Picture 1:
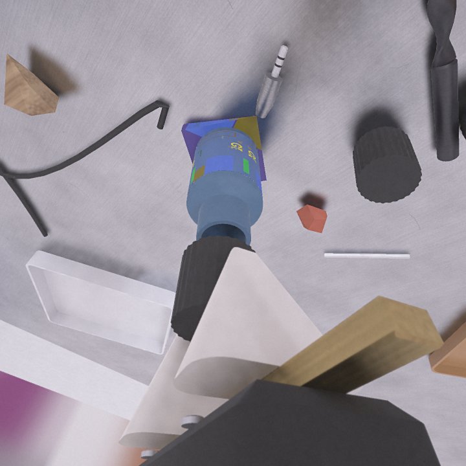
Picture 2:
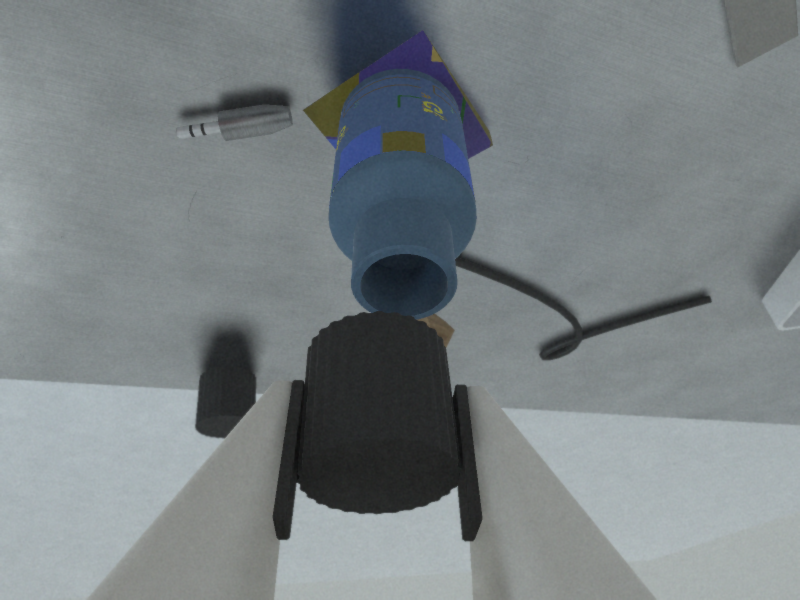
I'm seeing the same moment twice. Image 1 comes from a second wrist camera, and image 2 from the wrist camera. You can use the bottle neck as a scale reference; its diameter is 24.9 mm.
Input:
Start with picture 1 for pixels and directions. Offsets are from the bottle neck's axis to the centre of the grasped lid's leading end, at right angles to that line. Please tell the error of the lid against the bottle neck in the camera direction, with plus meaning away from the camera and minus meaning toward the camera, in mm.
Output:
-6.8 mm
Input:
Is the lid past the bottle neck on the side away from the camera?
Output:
No
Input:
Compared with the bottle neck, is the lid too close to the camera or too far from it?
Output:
Too close
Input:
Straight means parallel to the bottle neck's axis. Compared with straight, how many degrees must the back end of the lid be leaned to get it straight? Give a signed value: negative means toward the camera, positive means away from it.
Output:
-2°
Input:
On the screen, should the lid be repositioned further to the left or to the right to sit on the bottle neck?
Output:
It should be repositioned further to the right.
